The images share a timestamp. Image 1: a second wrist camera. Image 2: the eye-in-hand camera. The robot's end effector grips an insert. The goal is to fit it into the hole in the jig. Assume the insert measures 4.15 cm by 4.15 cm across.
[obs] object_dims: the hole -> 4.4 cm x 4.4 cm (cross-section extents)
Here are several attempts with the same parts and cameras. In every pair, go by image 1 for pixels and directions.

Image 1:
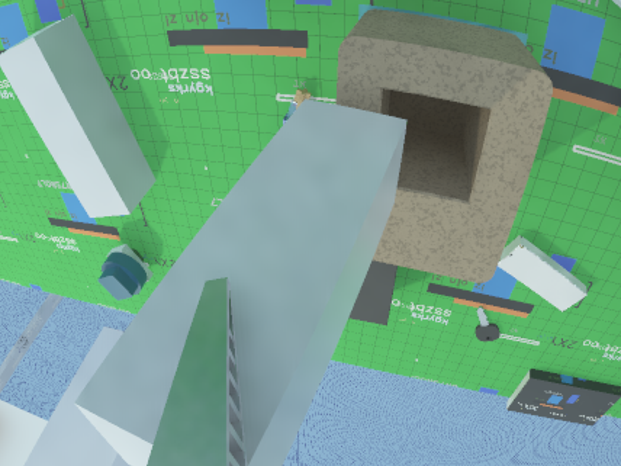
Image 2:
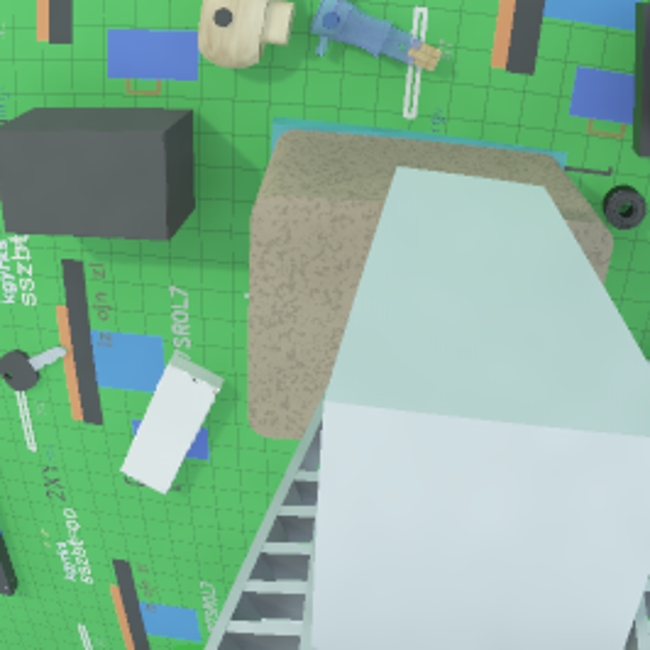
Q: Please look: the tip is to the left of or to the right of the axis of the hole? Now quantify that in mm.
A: left, 31.1 mm

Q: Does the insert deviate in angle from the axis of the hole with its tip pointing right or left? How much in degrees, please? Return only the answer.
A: right, 6°
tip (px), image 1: (352, 152)
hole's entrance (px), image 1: (429, 147)

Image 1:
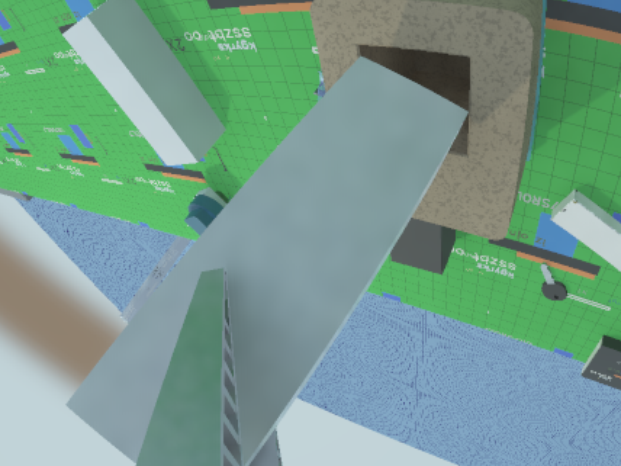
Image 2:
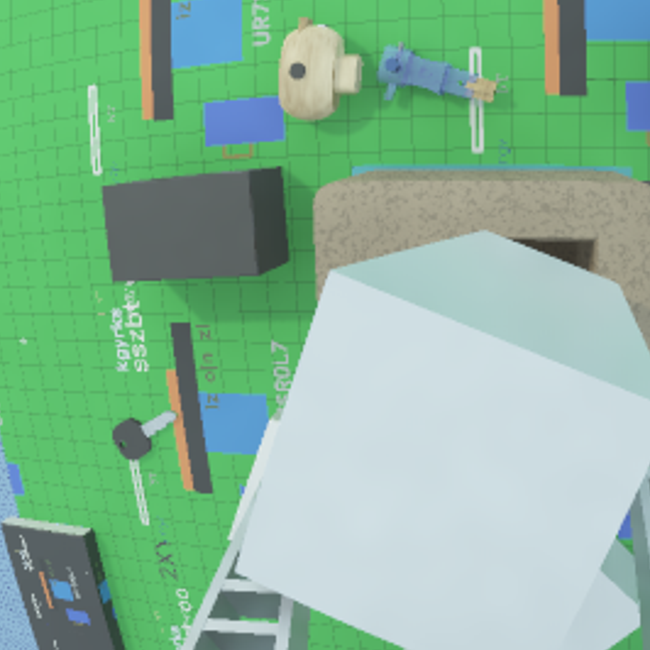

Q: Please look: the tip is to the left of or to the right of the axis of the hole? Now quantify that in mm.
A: left, 0.4 mm

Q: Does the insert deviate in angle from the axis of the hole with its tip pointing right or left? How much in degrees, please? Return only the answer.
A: right, 2°
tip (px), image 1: (400, 122)
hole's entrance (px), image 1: (415, 100)

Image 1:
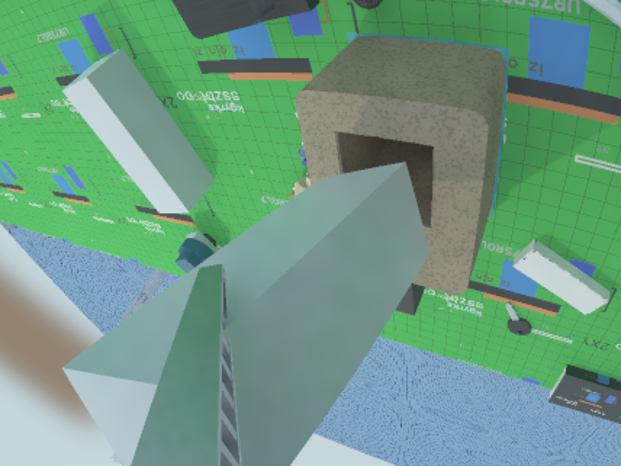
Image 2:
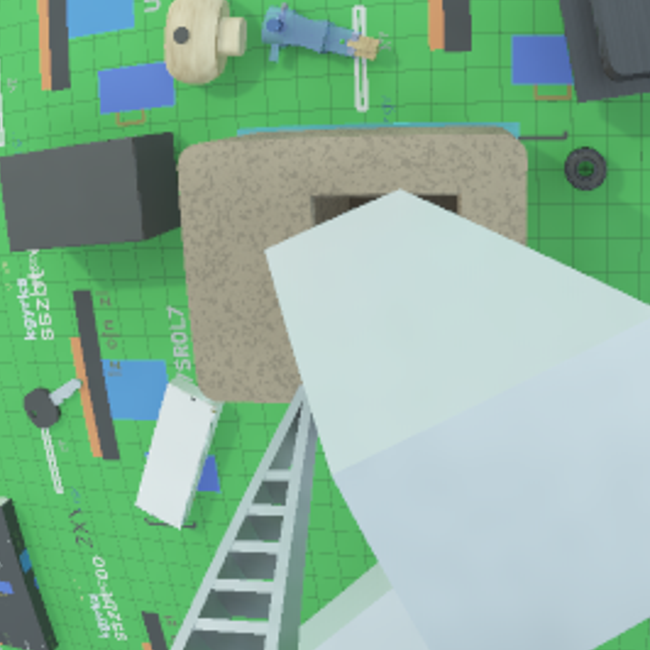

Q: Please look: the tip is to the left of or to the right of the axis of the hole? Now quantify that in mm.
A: right, 3.2 mm

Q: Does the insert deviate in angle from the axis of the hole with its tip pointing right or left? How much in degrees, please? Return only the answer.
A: right, 8°
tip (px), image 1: (374, 214)
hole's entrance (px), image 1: (385, 180)

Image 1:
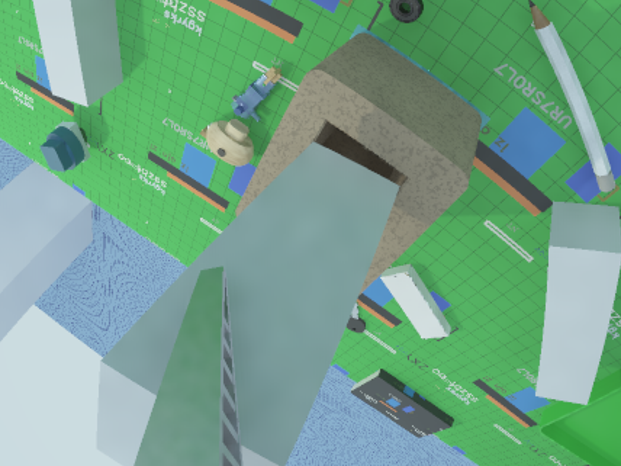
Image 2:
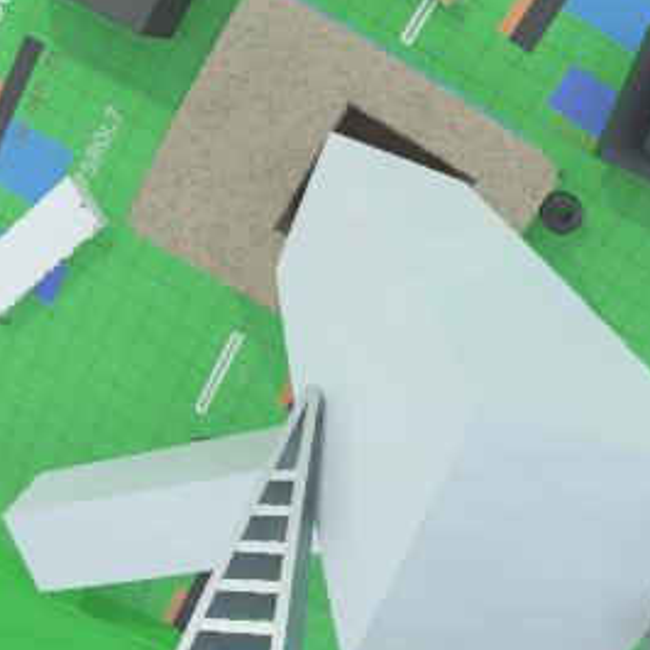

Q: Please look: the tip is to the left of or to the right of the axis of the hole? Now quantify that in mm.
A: right, 2.4 mm

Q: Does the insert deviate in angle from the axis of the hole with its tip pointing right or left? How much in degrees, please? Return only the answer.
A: 0°
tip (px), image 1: (338, 201)
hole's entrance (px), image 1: (344, 181)

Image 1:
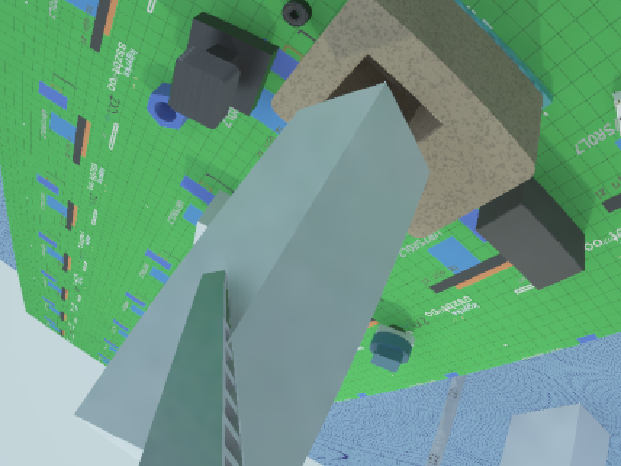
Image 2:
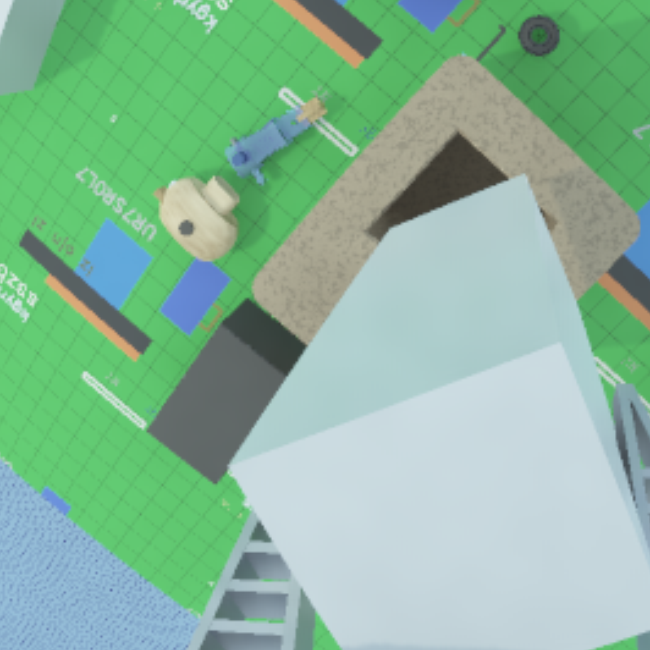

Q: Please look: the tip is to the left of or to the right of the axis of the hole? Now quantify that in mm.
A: right, 1.7 mm

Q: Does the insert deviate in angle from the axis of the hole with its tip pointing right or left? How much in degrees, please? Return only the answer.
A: left, 3°
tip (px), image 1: (364, 139)
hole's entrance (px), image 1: (375, 116)
